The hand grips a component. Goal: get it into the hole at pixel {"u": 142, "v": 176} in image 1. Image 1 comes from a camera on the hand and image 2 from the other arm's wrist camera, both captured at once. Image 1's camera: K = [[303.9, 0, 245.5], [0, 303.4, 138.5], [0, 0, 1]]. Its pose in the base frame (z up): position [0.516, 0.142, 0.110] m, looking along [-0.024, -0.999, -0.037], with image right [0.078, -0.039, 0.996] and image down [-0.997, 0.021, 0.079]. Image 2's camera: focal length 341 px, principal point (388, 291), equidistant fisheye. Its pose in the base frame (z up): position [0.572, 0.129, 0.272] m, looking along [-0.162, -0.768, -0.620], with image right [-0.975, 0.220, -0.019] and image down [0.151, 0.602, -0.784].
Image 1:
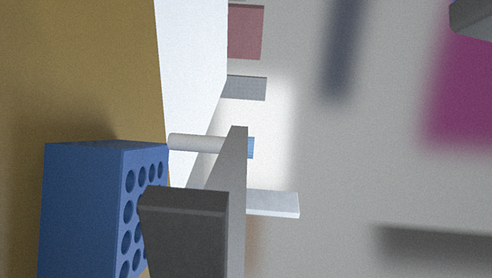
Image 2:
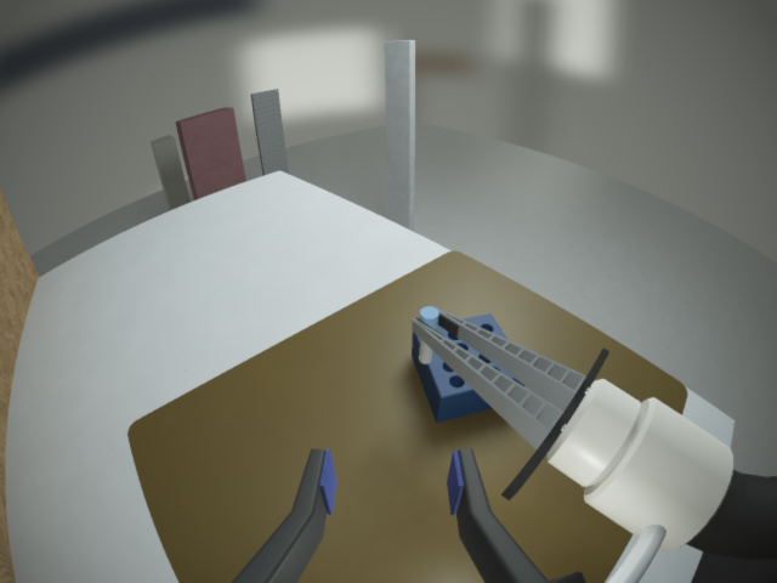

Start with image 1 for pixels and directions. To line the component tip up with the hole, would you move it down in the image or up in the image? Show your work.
Leading end at (169, 141), hole at (142, 176)
Gap along the axis ≈ 14.8 mm
Pushed straight in, it lands at (145, 139)
Its miss has a component of 37.4 px up in the image
Scale that way ≈ 1.63 px/mm
Offset = 37.4 / 1.63 = 22.9 mm
So: Down
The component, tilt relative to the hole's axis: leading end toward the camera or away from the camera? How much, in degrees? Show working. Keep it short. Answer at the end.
If it were straight, the component would be seen about 74° from end-on
It's seen about 74° from end-on
Its rear end leans 74 - 74 = 0°
So: 0°
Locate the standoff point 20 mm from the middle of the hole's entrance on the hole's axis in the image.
(174, 179)
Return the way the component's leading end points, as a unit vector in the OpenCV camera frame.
[-1.00, -0.08, 0.04]
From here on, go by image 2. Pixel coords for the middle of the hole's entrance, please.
(450, 366)
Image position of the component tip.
(425, 359)
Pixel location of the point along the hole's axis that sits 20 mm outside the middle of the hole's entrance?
(452, 350)
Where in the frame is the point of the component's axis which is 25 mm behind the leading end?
(427, 338)
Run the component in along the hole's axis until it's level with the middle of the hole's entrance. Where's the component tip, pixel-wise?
(424, 370)
